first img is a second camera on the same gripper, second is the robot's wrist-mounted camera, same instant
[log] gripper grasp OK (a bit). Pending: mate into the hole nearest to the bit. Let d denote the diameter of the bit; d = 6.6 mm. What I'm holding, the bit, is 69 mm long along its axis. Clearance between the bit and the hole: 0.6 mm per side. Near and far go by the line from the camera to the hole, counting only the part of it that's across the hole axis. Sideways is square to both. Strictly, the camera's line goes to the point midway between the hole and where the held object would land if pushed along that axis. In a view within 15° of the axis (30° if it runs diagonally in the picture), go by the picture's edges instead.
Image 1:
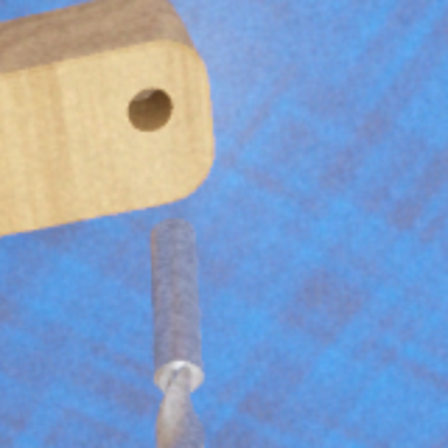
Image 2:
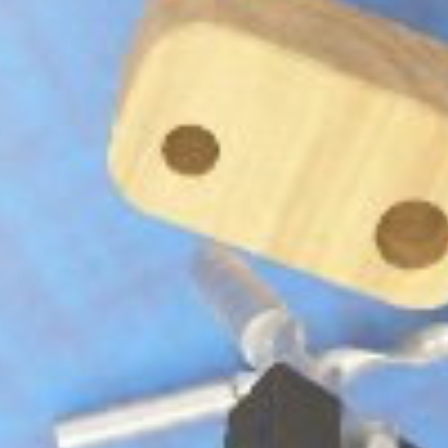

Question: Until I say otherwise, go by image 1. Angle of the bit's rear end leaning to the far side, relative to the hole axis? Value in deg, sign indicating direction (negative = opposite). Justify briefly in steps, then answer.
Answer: Leading end at [172, 232]
30 mm back along its center line: [178, 375]
If it were straight, that would be at [203, 324]
The difference has a component of 45.0 px to the far side
At about 6.4 px/mm, that's 45.0 / 6.4 = 7.0 mm
Its rear end leans asin(7.0 / 30) = 13° that way, so its leading end points to the near side
Final answer: 13
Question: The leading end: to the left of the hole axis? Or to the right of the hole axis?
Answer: Left
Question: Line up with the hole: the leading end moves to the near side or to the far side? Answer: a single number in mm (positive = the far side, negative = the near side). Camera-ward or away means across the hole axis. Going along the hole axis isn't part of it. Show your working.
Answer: Image 1: leading end at [172, 232], hole at [150, 110]
Image 2: leading end at [212, 269], hole at [190, 150]
Let g be the gap along the axis, d the offset away from image 1's camera, and s the offset to the right in image 1
s ≈ -3.0 mm
In image 1 it looks 17.9 mm out along the axis: 0.35 g + 0.94 d + 0.02 s = 17.9
In image 2 it looks 13.5 mm out along the axis: 0.38 g - 0.92 d - 0.1 s = 13.5
Solving: g = 42.6 mm, d = 3.2 mm
Final answer: -3.2
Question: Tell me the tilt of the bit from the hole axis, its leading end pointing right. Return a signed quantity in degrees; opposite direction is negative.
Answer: 10
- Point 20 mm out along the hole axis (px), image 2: [187, 211]
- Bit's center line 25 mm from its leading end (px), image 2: [261, 326]
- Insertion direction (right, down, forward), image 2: [-0.06, -0.48, 0.88]
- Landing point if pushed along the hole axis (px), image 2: [216, 131]
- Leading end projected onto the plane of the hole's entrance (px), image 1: [139, 134]
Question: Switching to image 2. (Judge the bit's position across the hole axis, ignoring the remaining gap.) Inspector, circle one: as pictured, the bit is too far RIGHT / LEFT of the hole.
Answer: Right
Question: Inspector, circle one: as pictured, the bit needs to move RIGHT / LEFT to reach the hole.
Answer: Left
